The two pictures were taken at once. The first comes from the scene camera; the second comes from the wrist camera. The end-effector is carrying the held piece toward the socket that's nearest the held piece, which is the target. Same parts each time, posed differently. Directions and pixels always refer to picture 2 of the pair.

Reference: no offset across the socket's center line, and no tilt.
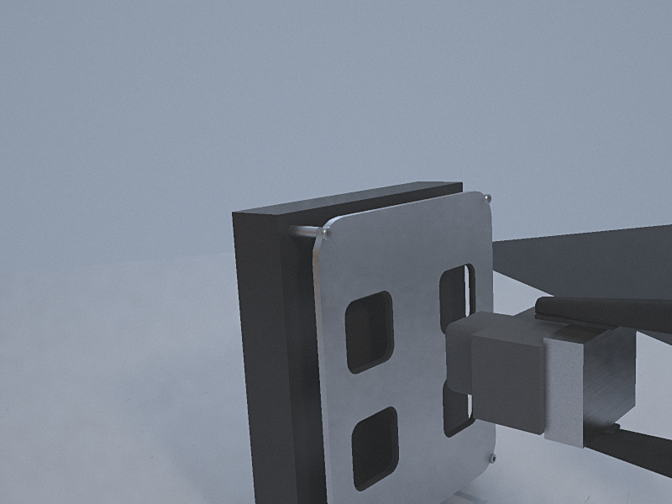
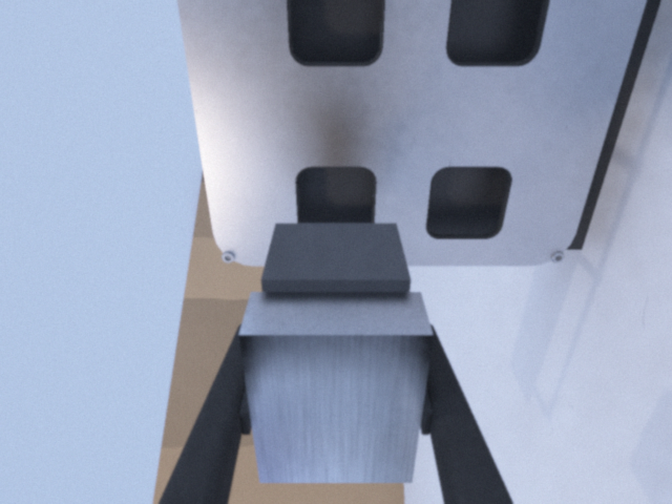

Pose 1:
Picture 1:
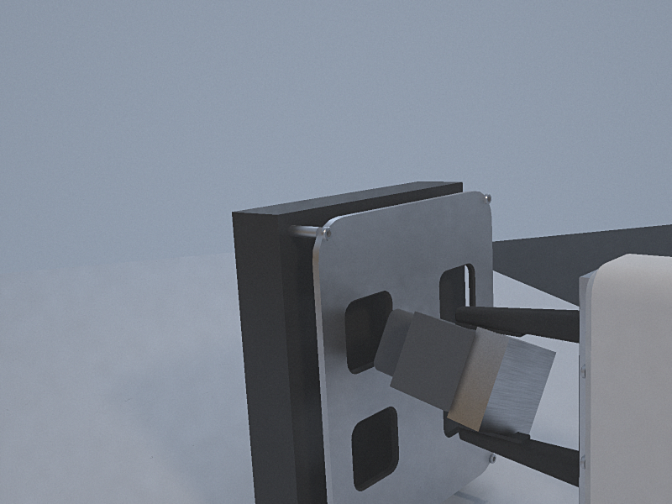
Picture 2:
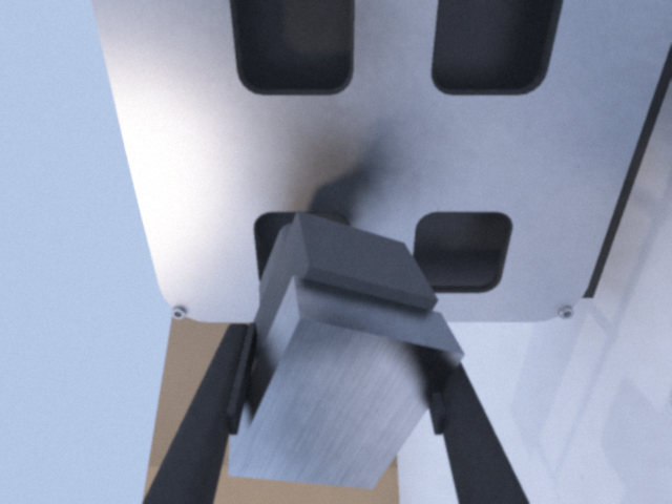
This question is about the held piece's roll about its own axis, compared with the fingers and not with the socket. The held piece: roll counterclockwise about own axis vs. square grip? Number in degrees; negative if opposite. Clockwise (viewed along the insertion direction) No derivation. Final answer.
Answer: -22.7
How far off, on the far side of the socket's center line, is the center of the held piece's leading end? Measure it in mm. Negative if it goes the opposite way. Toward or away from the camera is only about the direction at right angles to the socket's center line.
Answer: -4
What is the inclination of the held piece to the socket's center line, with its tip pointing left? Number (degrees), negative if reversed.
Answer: 9.3
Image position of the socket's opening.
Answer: (303, 254)
